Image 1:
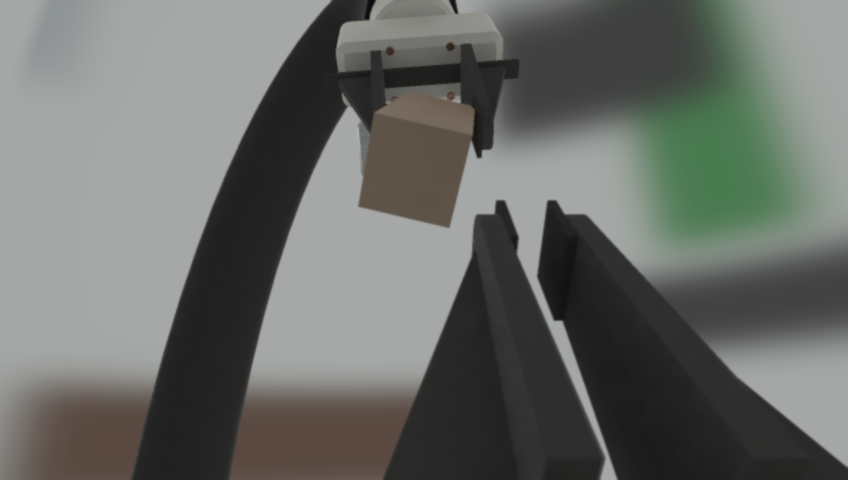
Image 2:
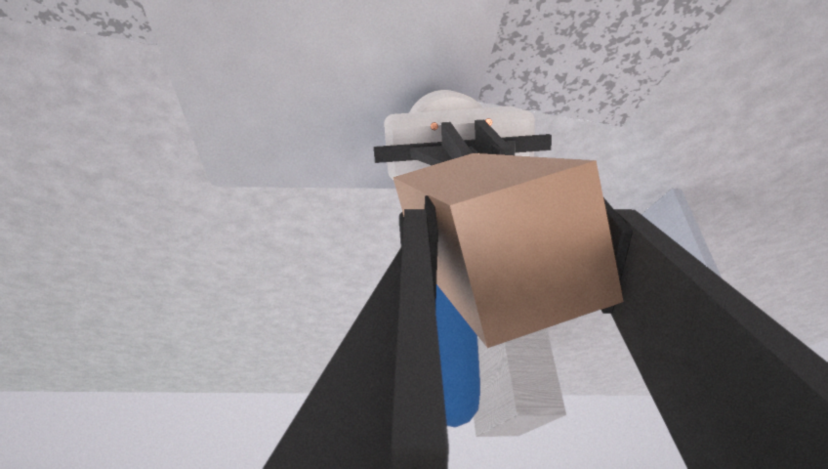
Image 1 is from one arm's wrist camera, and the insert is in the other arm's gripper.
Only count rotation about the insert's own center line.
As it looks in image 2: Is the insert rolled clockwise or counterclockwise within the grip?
Counterclockwise

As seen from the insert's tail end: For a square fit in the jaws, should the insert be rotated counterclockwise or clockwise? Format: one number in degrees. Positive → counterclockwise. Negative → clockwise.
-16

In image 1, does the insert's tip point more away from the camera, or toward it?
Toward

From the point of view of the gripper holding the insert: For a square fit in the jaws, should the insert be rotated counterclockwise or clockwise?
Clockwise

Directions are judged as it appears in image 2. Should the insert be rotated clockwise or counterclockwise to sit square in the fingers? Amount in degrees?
Clockwise, 16 degrees
